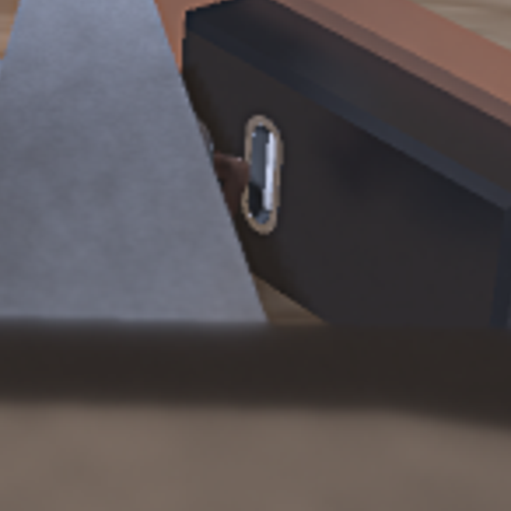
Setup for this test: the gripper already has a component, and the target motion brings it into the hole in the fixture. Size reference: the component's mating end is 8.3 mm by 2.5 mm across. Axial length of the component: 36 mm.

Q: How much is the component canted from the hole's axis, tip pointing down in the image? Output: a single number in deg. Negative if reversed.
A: 21.7
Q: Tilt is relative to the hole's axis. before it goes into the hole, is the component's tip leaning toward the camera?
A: no
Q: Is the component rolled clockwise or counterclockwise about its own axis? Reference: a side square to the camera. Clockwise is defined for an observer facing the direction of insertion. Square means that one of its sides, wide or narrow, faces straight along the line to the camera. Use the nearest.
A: clockwise
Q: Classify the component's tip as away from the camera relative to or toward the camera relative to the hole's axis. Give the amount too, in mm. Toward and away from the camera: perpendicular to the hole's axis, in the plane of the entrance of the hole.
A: toward, 1.9 mm
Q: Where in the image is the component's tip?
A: (225, 209)
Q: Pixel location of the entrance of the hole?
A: (261, 174)
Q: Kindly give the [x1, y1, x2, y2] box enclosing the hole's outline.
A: [248, 124, 276, 223]
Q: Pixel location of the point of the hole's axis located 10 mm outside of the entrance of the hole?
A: (162, 208)
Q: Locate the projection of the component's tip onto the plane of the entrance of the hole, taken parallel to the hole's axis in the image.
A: (282, 190)
